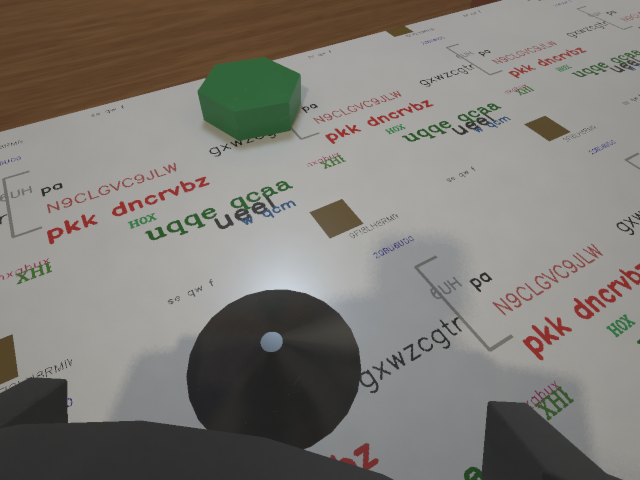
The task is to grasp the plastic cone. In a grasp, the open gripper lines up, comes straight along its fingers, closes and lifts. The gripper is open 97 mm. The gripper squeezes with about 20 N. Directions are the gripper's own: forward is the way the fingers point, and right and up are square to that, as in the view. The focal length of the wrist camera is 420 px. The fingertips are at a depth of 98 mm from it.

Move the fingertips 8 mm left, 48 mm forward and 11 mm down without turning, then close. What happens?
It slips out as the fingers close.

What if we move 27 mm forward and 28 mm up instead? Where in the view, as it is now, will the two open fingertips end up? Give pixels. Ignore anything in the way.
[124, 280] and [456, 296]

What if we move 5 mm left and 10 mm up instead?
[46, 376] and [466, 398]

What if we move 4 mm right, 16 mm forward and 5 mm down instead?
[120, 406] and [476, 425]

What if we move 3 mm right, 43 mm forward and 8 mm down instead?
[154, 375] and [443, 389]

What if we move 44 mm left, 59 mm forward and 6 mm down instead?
[46, 346] and [304, 359]
